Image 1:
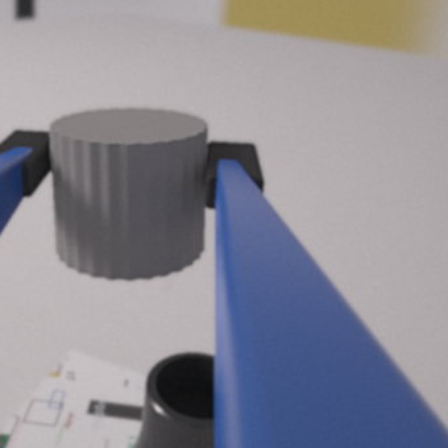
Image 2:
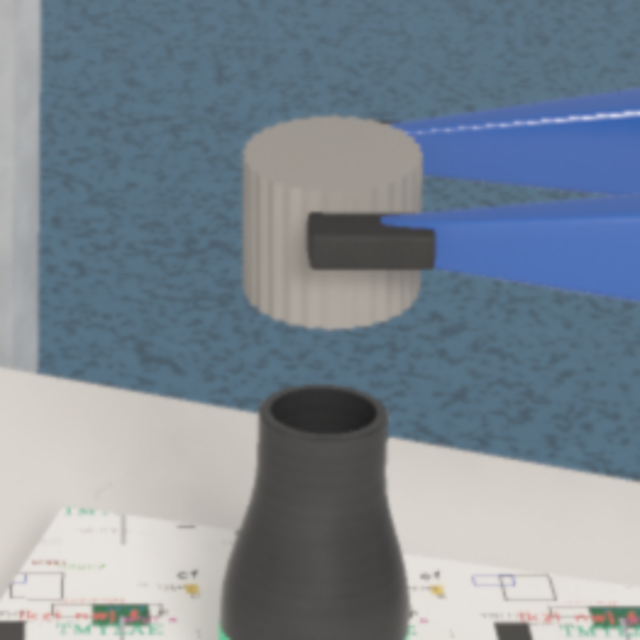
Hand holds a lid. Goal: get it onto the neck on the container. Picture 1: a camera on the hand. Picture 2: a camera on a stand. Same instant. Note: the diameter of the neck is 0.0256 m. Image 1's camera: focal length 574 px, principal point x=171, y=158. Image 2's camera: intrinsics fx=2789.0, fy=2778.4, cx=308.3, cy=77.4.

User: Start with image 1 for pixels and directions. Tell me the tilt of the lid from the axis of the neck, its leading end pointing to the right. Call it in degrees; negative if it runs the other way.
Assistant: 5
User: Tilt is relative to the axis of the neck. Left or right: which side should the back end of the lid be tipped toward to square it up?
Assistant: Right
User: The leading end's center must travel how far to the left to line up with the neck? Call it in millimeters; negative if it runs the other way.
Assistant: -19
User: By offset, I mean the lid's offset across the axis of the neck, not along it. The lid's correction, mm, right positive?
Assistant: 19 mm
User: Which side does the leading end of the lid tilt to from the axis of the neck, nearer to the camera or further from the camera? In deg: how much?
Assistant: Nearer, 3°
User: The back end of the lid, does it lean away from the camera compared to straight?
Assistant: Yes
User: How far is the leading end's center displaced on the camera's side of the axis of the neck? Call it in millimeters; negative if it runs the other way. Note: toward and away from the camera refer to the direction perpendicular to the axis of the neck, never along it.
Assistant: -2
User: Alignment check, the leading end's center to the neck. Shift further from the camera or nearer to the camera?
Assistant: Nearer
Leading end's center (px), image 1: x=130, y=244
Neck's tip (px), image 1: x=199, y=385
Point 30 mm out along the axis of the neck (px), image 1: x=213, y=275
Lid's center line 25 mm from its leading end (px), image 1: x=129, y=135
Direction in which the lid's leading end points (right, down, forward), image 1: [-0.01, 0.96, 0.29]
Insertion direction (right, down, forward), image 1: [-0.09, 0.94, 0.33]
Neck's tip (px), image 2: x=323, y=410
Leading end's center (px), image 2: x=331, y=287
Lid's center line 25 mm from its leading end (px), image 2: x=332, y=165
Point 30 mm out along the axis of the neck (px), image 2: x=330, y=269
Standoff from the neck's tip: 34 mm
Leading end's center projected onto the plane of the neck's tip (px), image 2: x=324, y=454
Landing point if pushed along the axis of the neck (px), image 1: x=121, y=371
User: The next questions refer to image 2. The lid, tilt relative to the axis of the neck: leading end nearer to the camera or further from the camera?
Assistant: Further
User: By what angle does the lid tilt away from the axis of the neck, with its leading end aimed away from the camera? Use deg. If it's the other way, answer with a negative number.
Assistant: 5
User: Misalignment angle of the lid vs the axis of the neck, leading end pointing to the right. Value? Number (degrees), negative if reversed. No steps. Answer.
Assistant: 2
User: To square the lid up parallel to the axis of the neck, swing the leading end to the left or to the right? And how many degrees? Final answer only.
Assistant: Left, 2°
